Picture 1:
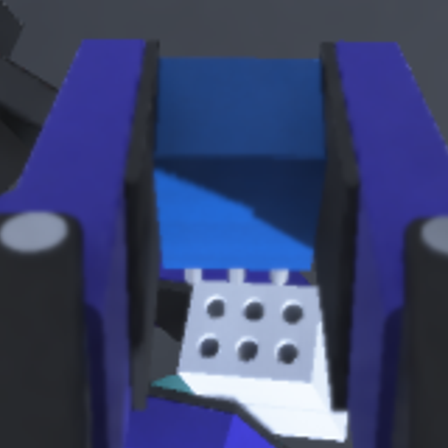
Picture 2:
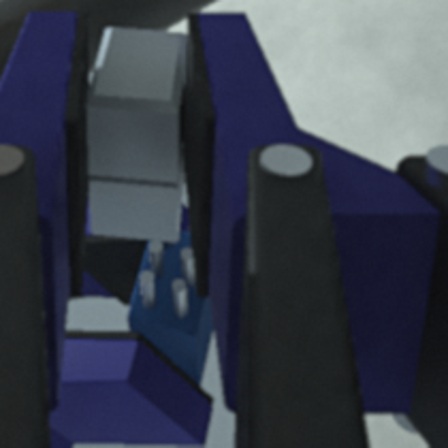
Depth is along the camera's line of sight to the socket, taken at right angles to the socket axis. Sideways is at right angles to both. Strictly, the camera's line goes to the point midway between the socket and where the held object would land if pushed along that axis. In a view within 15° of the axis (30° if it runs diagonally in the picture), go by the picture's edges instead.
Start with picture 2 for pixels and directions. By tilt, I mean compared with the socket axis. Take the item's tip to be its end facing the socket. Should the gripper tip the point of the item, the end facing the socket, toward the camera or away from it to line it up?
Away from it

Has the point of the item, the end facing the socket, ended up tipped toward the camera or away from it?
Toward the camera

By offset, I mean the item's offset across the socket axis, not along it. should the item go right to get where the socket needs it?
no

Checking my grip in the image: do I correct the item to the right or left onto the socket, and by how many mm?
Left, 4.4 mm

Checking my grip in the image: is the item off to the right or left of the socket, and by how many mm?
Right, 4.4 mm

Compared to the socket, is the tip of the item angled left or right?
Left.

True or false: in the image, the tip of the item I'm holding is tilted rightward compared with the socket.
False
